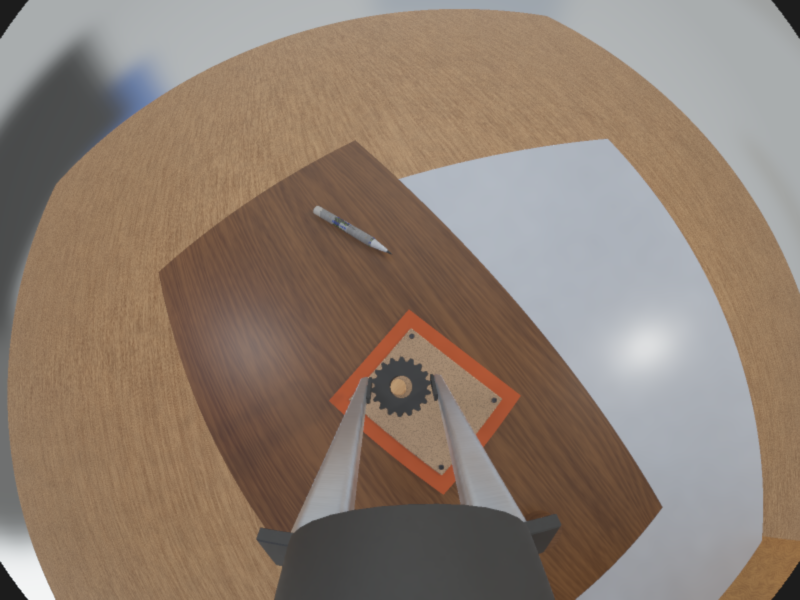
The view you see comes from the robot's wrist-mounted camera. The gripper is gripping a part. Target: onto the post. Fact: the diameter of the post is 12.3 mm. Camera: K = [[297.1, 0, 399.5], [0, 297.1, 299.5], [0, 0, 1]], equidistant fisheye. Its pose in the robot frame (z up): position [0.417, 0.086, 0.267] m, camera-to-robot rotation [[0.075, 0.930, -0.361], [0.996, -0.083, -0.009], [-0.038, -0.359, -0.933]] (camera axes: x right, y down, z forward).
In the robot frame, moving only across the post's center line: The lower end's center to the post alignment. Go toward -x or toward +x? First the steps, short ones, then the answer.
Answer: Move to the right ≈ -4.2 mm, along [0.07, 1.00, 0.00]
Move toward the bottom of the picture ≈ -3.0 mm, along [1.00, -0.07, 0.00]
x: -4.2 × 0.07 + -3.0 × 1.0 = -3.3 mm
Answer: -x

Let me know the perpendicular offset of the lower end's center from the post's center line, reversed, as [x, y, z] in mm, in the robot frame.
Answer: [-3.4, -4.0, 0.0]

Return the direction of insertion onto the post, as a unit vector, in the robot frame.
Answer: [0.00, 0.00, -1.00]

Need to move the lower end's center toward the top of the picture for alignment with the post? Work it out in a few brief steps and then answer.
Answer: Lower end at [401, 387], post at [397, 386]
Gap along the axis ≈ 37.7 mm
Pushed straight on, it lands at [403, 390]
Its miss has a component of 3.8 px toward the bottom of the picture
Scale that way ≈ 1.26 px/mm
Offset = 3.8 / 1.26 = 3.0 mm
Answer: Yes

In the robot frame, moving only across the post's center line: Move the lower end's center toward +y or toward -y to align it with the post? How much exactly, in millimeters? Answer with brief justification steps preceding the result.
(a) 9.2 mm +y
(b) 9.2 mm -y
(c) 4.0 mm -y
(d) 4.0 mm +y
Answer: Move to the right ≈ -4.2 mm, along [0.07, 1.00, 0.00]
Move toward the bottom of the picture ≈ -3.0 mm, along [1.00, -0.07, 0.00]
y: -4.2 × 1.0 + -3.0 × -0.07 = -4.0 mm
Answer: c
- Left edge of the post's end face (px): [390, 386]
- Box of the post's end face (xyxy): [390, 379, 405, 394]
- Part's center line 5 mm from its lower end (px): [400, 386]
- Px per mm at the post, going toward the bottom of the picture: 1.3
